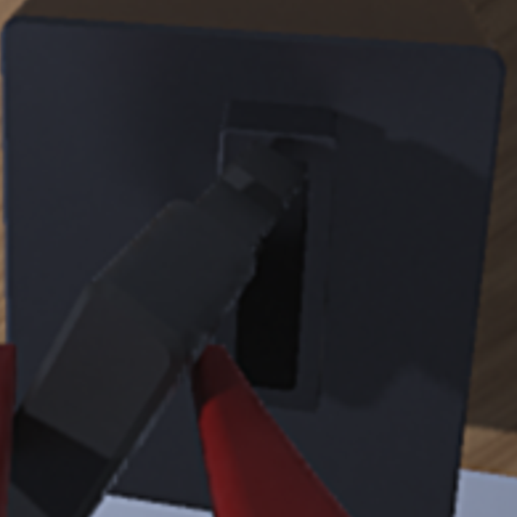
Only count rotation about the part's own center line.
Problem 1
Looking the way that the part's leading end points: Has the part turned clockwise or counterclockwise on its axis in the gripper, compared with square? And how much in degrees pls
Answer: Clockwise, 25 degrees
